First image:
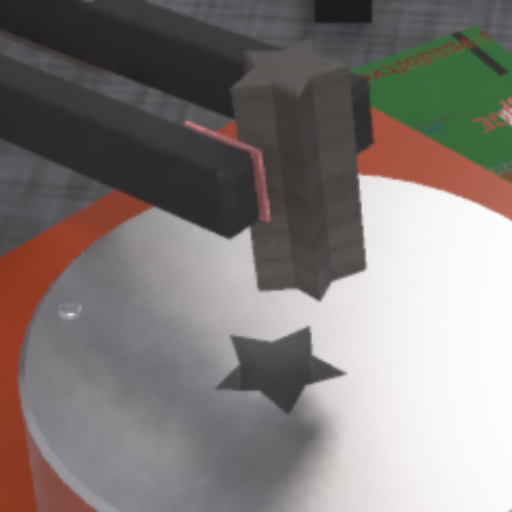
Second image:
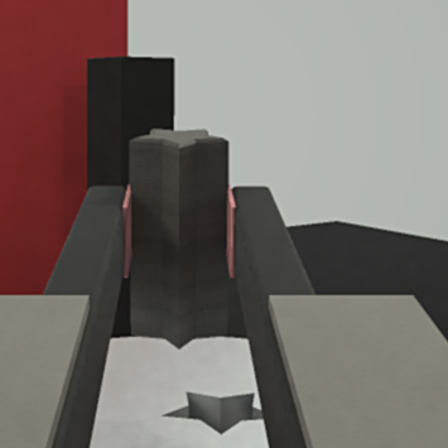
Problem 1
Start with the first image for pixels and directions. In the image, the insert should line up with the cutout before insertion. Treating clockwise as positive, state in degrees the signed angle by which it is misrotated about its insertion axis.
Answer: -2°
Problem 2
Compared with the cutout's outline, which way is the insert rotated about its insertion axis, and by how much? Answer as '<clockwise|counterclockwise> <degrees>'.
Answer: counterclockwise 2
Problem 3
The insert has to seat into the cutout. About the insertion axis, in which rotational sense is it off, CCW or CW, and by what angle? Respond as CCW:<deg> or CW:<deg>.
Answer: CCW:2
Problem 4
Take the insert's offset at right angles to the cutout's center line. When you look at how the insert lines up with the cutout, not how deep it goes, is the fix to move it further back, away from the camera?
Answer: No
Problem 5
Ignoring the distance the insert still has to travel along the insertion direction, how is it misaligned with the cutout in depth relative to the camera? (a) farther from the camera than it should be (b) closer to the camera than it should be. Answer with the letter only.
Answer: a
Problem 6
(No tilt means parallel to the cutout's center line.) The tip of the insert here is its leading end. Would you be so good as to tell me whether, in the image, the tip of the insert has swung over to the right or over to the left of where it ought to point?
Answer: It has swung 5° over to the right.
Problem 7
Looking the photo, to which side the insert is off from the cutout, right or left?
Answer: Right
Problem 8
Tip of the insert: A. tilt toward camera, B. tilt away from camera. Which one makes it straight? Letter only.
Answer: B
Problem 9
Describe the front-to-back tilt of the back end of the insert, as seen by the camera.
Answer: Leaning away from the camera
